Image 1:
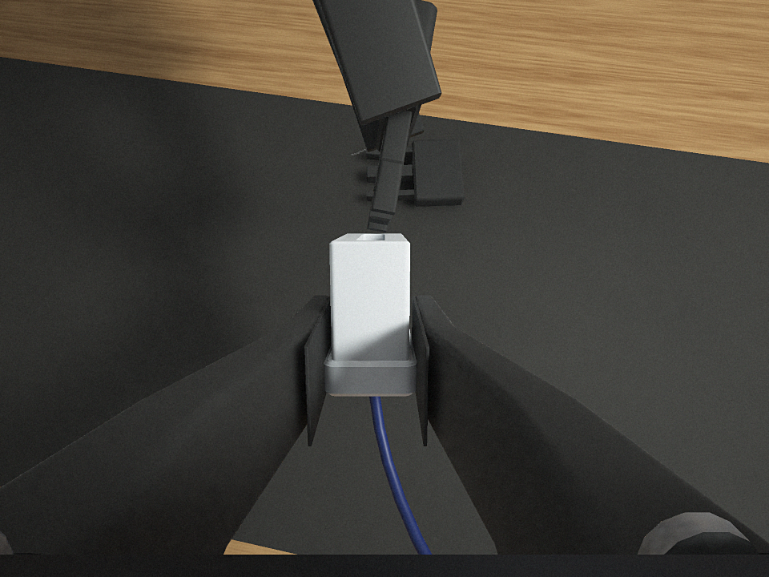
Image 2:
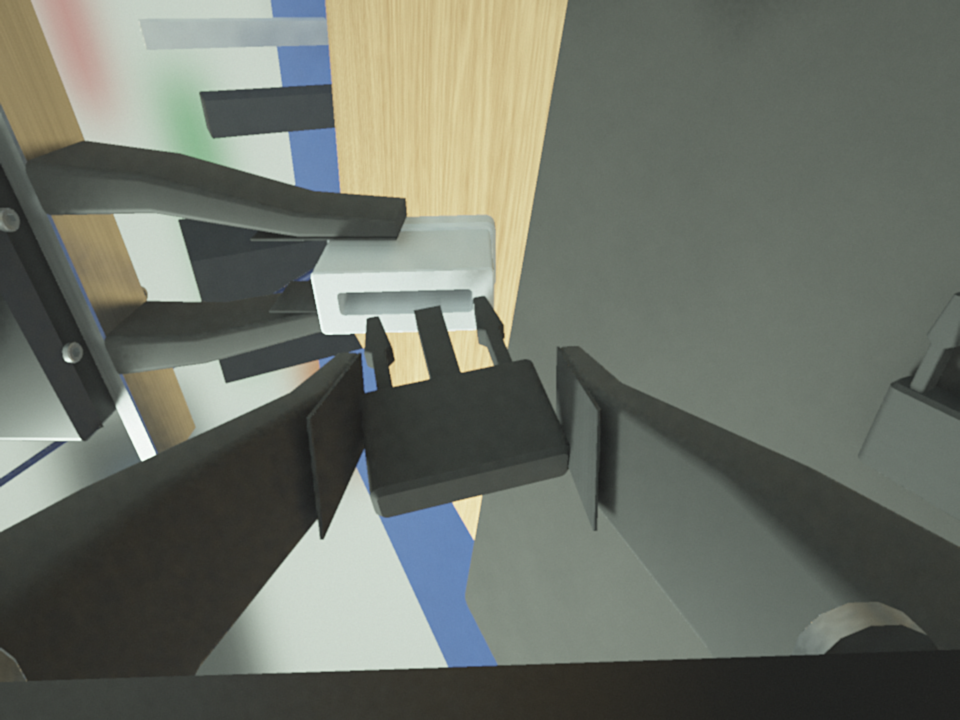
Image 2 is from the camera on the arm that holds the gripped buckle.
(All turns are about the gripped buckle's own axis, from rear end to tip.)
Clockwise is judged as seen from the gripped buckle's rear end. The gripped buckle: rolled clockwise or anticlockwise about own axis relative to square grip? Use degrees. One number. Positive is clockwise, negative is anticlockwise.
-2

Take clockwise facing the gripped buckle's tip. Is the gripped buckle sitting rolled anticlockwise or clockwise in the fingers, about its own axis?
Clockwise

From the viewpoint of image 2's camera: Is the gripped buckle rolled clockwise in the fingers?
No
